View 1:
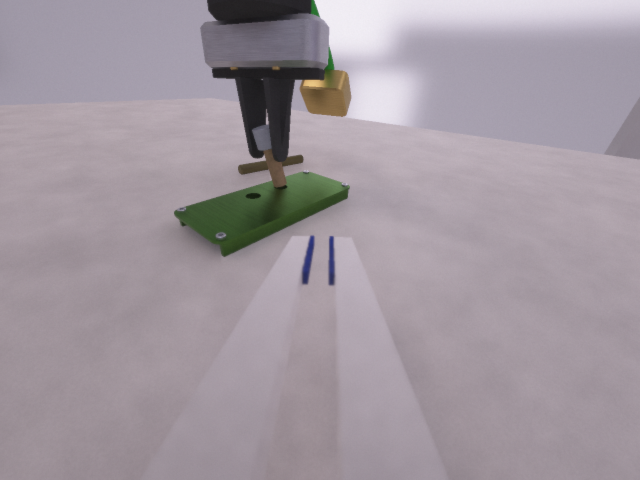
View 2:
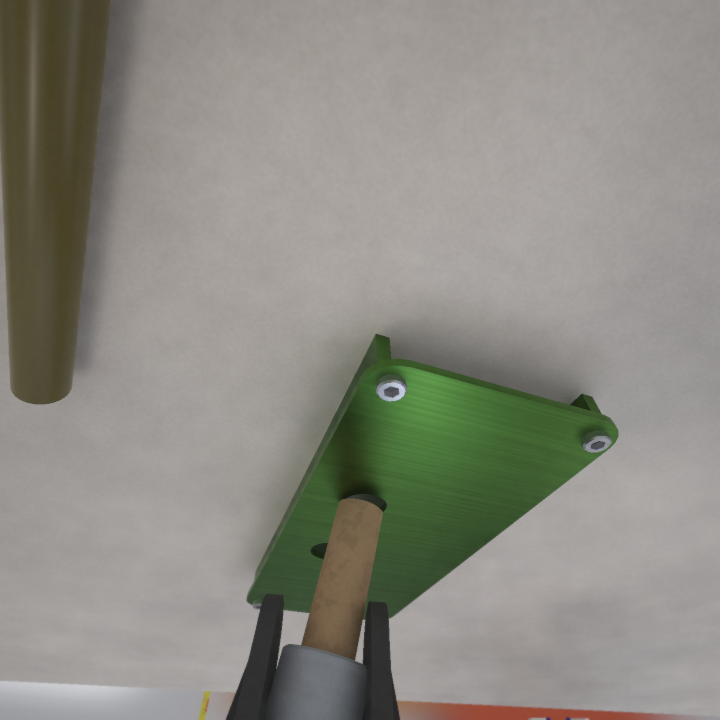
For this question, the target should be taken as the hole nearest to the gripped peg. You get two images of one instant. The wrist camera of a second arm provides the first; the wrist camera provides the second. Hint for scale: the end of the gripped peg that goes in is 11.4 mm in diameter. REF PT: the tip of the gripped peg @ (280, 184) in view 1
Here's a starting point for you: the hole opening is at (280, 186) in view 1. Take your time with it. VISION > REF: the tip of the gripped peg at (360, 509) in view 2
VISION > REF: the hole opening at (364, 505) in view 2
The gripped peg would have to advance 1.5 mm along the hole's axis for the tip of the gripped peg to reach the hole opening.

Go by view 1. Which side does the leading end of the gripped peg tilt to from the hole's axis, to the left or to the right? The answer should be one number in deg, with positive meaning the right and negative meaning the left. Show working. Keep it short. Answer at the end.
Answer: Leading end at (280, 184)
30 mm back along its center line: (270, 148)
If it were straight, that would be at (279, 148)
The difference has a component of 9.1 px to the left
At about 1.28 px/mm, that's 9.1 / 1.28 = 7.1 mm
Its rear end leans asin(7.1 / 30) = 14° that way, so its leading end points to the right
Answer: +14

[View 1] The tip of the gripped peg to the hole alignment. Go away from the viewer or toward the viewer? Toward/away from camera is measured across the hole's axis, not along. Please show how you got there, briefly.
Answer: View 1: leading end at (280, 184), hole at (280, 186)
View 2: leading end at (360, 509), hole at (364, 505)
Let g be the gap along the axis, d the offset away from view 1's camera, and s the offset to the right in view 1
s ≈ -0.3 mm
In view 1 it looks 1.9 mm out along the axis: 0.93 g + 0.36 d = 1.9
In view 2 it looks 0.8 mm out along the axis: 0.88 g - 0.42 d - 0.22 s = 0.8
Solving: g = 1.5 mm, d = 1.4 mm
Answer: toward
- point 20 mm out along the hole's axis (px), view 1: (280, 163)
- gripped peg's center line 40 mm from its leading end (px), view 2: (314, 710)
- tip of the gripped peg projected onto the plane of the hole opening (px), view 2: (360, 503)
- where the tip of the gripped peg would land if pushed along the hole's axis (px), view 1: (280, 186)

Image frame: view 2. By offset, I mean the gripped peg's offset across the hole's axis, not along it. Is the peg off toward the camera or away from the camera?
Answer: toward the camera

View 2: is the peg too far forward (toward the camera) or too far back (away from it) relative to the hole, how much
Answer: too far forward, 1.1 mm
